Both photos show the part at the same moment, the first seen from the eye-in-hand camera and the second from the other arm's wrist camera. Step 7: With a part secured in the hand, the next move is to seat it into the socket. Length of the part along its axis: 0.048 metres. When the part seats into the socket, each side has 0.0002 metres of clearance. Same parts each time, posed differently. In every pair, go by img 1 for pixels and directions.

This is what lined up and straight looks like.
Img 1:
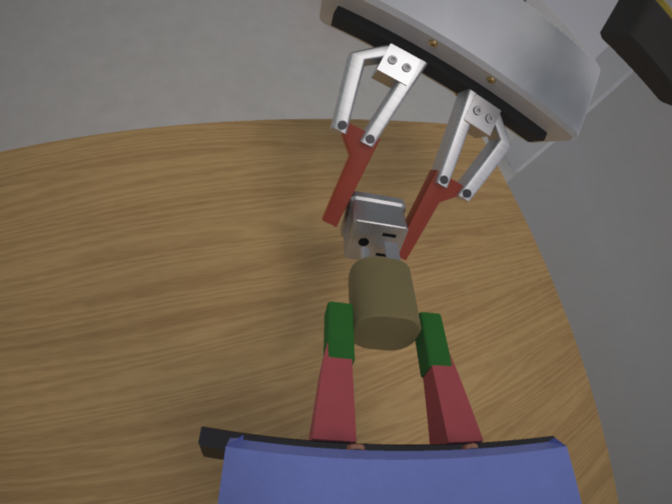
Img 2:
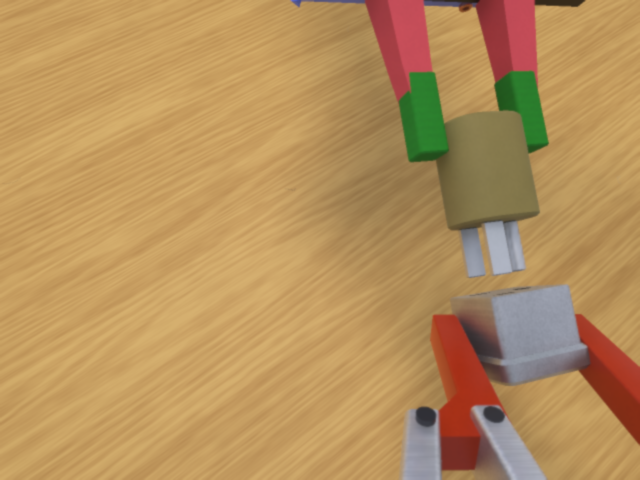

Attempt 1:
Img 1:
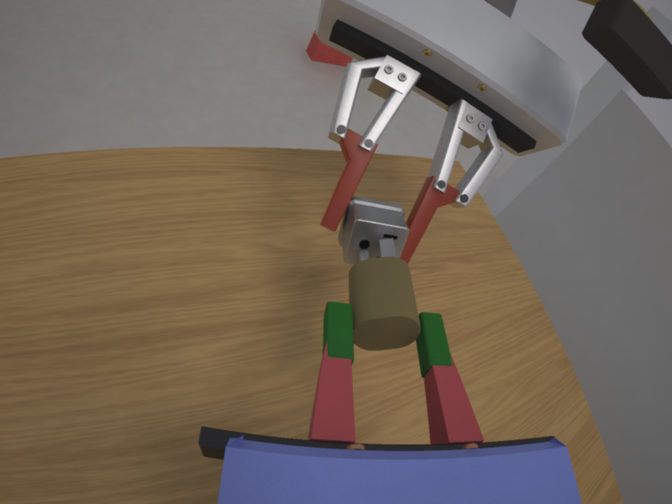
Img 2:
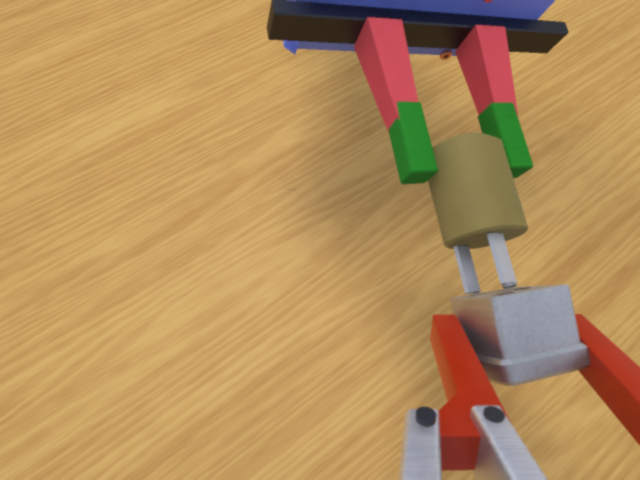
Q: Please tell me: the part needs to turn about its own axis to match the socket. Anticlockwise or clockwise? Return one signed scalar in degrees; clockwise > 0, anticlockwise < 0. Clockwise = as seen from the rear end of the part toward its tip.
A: 22
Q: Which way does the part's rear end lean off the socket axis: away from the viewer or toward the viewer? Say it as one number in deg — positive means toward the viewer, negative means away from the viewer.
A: -8
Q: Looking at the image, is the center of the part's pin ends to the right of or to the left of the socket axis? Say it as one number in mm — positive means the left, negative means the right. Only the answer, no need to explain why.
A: 0.6
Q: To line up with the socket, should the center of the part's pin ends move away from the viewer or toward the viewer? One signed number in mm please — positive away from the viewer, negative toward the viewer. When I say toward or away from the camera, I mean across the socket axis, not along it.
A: -2.0
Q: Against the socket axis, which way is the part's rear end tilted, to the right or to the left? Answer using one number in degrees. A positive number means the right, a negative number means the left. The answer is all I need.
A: -5

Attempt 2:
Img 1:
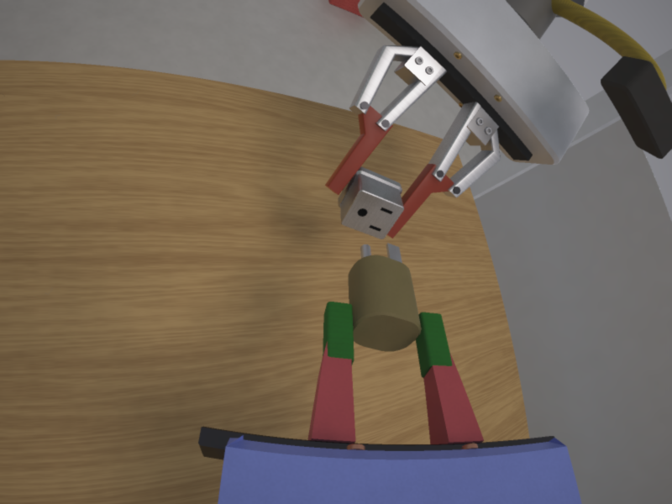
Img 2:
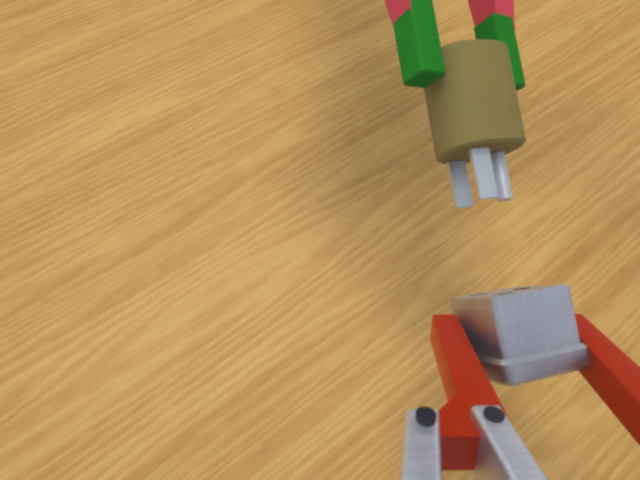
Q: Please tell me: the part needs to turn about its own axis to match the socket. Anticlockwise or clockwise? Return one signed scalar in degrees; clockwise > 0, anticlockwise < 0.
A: 0
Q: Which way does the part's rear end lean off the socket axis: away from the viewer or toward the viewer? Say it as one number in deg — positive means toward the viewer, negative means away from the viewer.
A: 0
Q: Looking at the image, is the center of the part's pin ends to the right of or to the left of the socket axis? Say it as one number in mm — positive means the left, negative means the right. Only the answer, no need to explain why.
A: 0.2
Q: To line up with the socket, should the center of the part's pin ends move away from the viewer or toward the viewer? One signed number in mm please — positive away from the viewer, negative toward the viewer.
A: 0.1
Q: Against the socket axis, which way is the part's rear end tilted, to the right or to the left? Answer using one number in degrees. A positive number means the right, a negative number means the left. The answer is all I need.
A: 0

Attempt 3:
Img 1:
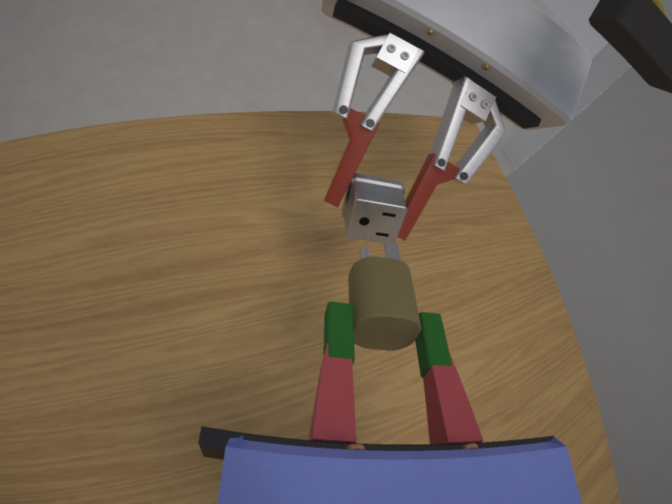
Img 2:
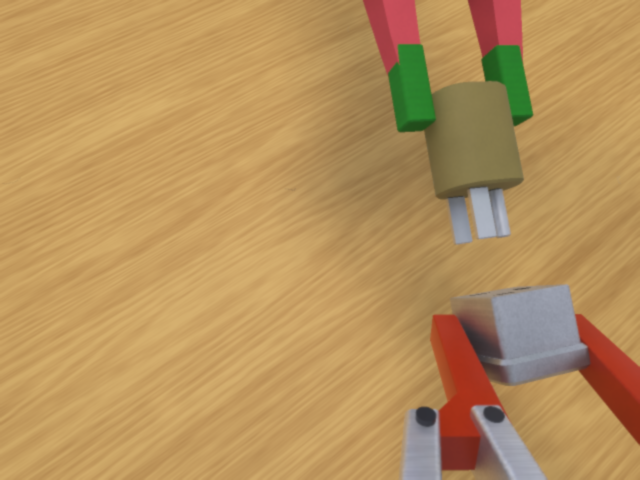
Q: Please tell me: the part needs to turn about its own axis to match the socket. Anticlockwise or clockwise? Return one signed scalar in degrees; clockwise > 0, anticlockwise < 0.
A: 0
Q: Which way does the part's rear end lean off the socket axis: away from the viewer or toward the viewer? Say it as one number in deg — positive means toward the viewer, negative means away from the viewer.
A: 0
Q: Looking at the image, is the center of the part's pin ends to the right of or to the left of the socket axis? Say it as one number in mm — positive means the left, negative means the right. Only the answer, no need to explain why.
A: 1.4
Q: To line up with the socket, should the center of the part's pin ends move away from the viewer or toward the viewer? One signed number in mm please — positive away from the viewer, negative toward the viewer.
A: -3.7
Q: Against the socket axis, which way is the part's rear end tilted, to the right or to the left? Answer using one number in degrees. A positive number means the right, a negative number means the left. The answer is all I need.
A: 0
